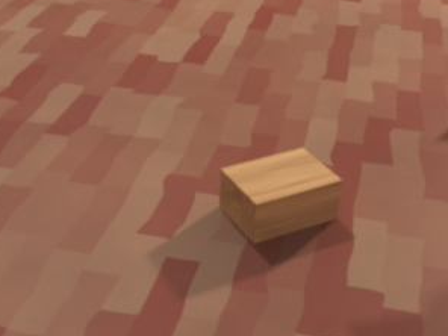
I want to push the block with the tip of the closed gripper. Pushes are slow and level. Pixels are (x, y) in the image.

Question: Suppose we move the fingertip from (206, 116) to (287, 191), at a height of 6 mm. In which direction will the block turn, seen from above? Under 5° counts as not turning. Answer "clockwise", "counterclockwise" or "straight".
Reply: clockwise
